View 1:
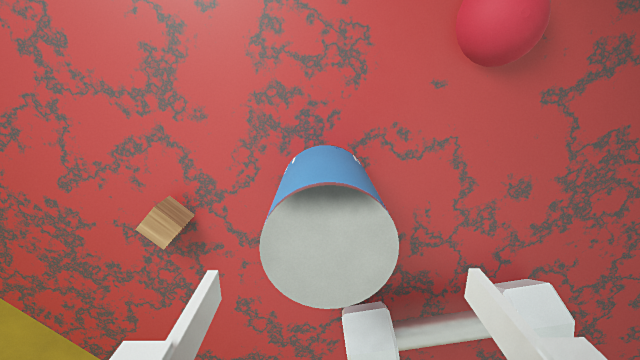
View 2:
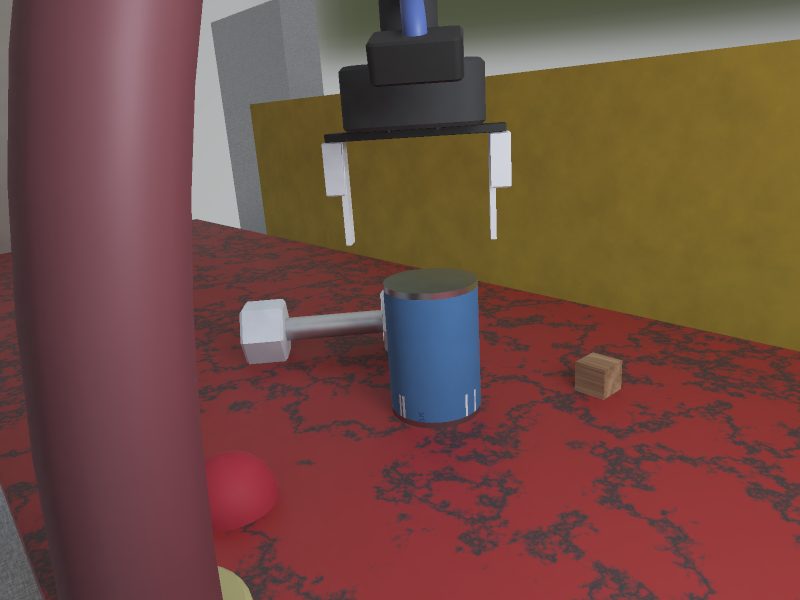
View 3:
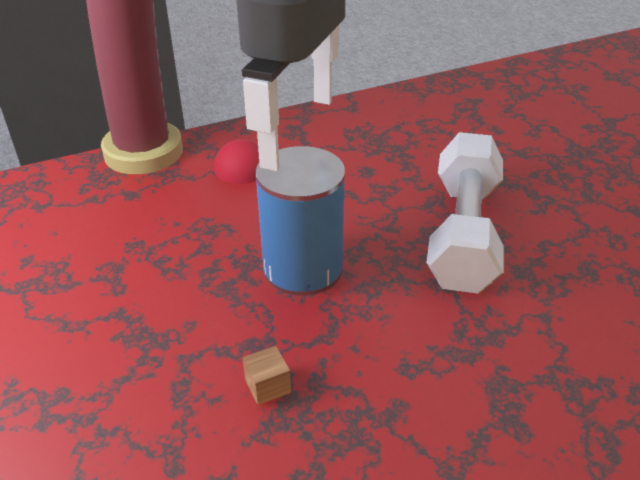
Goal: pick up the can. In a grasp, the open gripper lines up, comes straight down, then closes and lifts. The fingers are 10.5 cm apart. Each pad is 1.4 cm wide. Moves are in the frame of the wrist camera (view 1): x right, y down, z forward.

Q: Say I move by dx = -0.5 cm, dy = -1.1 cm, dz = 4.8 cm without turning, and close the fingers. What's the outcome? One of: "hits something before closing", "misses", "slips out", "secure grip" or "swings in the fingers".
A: secure grip

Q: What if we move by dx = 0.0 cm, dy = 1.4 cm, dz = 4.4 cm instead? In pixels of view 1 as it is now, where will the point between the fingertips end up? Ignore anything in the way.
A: [337, 281]
